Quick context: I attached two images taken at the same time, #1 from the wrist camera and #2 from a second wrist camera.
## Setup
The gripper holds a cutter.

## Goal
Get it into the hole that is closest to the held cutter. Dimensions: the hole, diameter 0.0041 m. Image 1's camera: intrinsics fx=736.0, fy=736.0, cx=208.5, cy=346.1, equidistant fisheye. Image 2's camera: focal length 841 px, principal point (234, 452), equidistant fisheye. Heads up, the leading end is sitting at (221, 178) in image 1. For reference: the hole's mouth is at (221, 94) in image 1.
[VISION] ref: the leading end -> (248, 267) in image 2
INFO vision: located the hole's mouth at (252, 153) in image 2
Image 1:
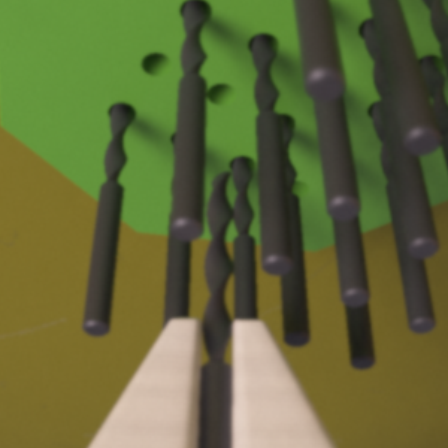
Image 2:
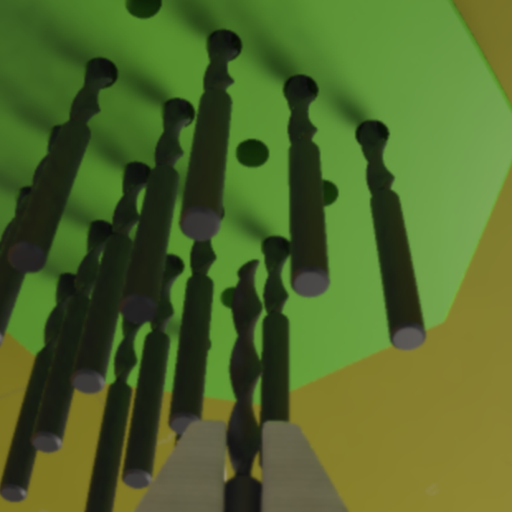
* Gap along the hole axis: 18.9 mm
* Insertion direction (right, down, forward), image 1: [0.01, -0.86, 0.50]
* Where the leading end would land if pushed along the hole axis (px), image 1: (221, 78)
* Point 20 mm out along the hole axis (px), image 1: (221, 202)
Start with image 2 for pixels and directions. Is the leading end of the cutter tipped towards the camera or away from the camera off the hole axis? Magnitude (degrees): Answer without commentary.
Towards, 5°
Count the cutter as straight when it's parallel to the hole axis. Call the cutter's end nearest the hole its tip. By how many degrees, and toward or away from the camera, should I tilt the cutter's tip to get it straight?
5 degrees, away from the camera.
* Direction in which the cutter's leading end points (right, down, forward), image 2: [0.03, -0.82, 0.58]
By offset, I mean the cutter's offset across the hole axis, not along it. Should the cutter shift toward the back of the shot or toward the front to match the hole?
Toward the front
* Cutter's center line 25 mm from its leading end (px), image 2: (243, 469)
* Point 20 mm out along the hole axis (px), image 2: (247, 251)
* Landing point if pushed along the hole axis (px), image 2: (252, 174)
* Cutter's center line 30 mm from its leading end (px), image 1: (216, 400)
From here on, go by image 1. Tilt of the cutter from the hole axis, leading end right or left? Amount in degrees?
Right, 1°
